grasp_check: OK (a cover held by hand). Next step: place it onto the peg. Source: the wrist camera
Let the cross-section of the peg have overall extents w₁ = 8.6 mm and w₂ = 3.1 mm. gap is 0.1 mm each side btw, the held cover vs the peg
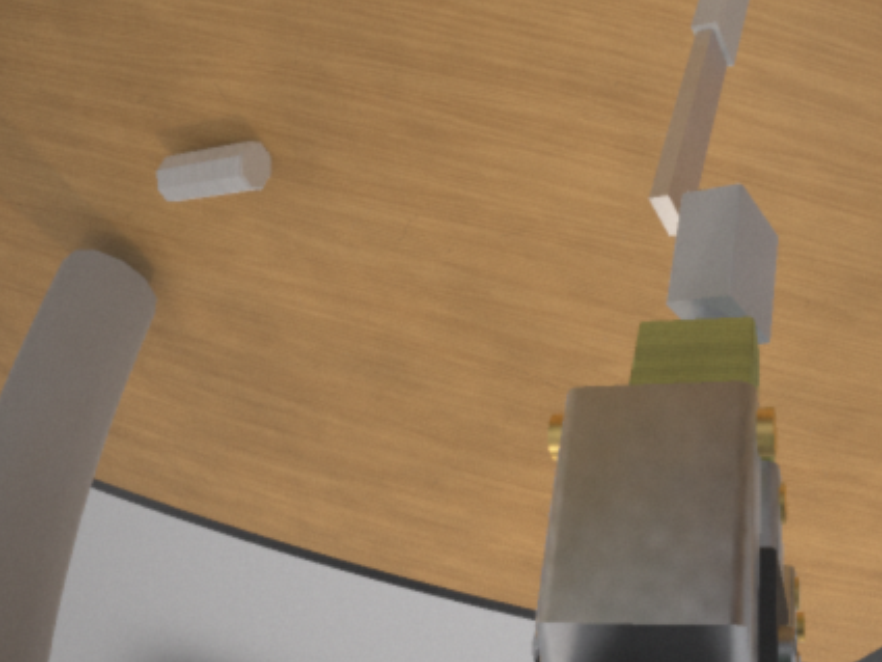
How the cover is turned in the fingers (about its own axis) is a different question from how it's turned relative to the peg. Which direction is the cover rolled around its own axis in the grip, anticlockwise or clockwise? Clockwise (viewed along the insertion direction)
Anticlockwise
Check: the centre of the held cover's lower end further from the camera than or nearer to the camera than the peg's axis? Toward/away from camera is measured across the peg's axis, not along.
Nearer
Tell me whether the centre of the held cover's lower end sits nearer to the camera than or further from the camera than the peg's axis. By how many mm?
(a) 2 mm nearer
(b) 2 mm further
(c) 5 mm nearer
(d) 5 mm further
c
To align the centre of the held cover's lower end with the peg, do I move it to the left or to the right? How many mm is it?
9 mm left
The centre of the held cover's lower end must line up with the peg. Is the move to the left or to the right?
Left
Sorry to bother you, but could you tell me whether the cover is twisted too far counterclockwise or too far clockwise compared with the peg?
Counterclockwise
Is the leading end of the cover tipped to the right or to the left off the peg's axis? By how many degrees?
4 degrees left
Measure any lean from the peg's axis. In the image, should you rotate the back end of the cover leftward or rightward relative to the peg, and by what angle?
Leftward, 4°
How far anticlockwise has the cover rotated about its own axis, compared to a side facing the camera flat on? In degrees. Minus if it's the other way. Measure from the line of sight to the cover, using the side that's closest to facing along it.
27
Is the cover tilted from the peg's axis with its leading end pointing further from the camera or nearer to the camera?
Nearer
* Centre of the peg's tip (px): (668, 216)
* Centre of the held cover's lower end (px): (731, 215)
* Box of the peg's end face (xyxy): [648, 195, 688, 236]
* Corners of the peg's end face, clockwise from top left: (648, 198), (668, 195), (688, 233), (669, 236)
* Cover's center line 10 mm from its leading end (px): (725, 274)
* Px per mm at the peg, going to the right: 6.6
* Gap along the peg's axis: 1 mm
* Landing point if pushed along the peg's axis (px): (733, 207)
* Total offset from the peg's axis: 10 mm
